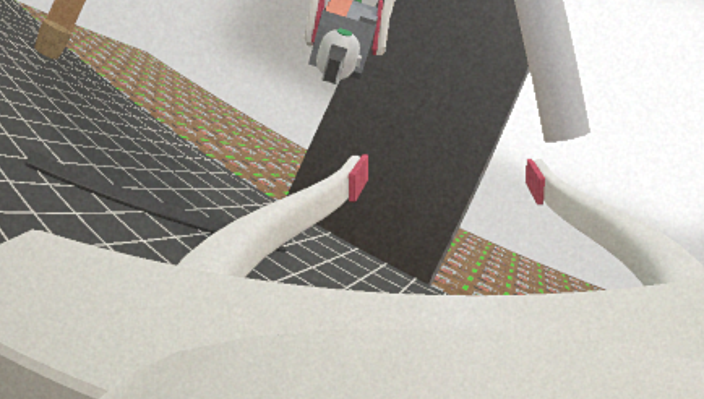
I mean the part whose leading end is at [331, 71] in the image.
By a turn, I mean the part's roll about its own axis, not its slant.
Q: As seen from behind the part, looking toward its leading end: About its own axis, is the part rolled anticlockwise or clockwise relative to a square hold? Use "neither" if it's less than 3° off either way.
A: Anticlockwise
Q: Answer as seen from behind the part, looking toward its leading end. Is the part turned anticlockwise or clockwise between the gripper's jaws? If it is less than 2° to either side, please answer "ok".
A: Anticlockwise
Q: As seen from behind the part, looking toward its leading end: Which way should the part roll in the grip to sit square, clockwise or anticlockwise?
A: Clockwise
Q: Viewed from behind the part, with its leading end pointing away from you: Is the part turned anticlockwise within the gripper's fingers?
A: Yes
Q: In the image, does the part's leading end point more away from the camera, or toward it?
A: Toward
